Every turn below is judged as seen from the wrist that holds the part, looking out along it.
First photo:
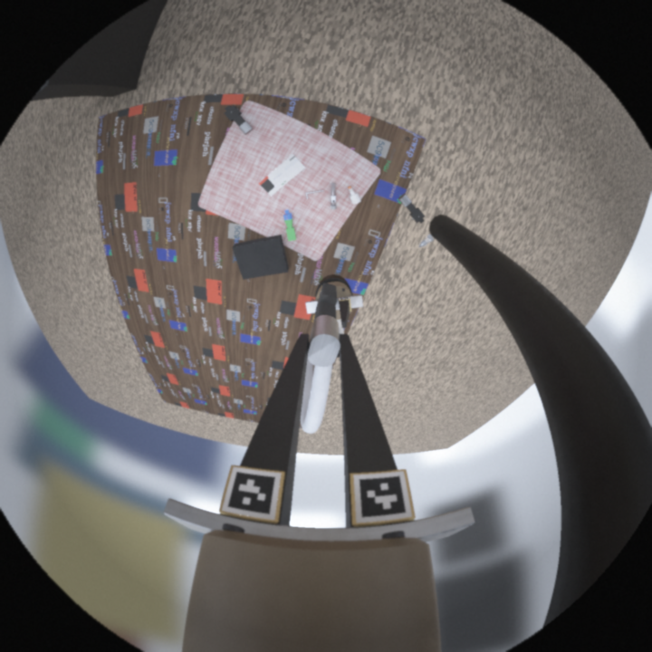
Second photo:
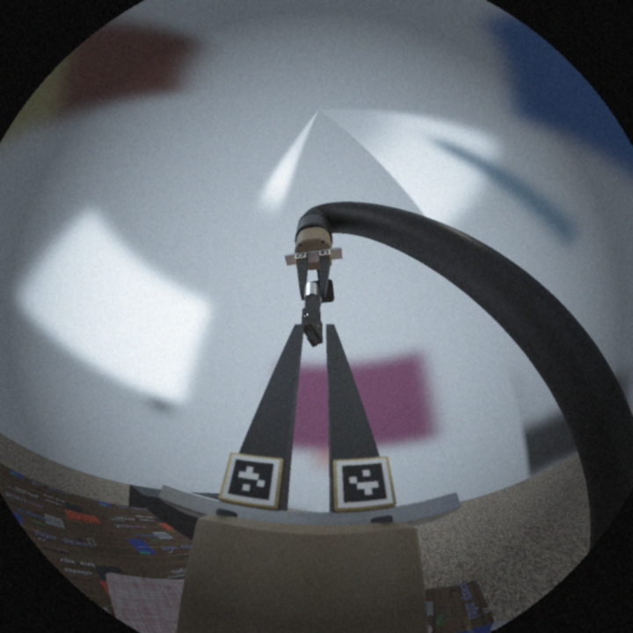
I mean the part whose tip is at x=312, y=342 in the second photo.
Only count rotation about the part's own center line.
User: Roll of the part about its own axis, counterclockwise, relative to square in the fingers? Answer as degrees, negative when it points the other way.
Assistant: -16

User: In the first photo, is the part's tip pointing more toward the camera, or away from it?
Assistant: away
